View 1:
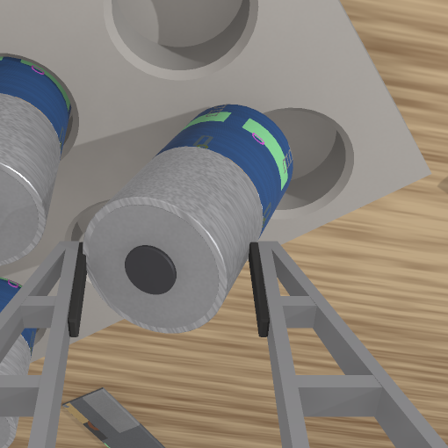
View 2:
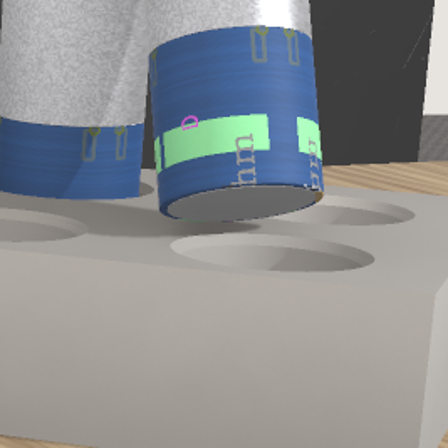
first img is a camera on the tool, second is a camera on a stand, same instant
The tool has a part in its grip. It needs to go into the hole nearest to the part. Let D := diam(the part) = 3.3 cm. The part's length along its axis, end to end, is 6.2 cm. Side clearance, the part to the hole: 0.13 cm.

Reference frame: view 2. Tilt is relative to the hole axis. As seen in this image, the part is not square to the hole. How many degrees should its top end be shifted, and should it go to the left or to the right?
9 degrees, to the right

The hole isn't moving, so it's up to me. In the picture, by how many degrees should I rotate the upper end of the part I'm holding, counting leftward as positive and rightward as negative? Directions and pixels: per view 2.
-9°

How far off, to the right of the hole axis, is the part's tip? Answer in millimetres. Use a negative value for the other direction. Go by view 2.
-7

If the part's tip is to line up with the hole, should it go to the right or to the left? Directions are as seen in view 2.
Right

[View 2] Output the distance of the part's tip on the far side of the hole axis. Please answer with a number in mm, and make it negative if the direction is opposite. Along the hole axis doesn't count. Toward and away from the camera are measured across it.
16

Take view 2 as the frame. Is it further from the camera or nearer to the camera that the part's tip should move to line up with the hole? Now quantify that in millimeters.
Nearer, 16 mm

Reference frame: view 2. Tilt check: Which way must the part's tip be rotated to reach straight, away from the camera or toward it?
The tip must be rotated 22° away from the camera.

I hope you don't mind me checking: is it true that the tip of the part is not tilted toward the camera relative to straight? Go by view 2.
No
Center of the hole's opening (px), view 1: (286, 166)
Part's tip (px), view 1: (235, 159)
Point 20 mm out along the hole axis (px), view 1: (295, 208)
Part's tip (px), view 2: (241, 204)
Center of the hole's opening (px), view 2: (271, 252)
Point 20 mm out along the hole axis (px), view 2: (280, 151)
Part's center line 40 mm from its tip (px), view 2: (227, 13)
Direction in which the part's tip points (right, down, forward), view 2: [0.05, 0.99, -0.12]
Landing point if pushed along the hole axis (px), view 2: (238, 235)
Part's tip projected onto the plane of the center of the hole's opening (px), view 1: (233, 147)

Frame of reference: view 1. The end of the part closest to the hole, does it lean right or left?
It leans right.

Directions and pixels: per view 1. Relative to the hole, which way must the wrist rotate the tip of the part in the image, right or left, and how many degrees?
Left, 19 degrees
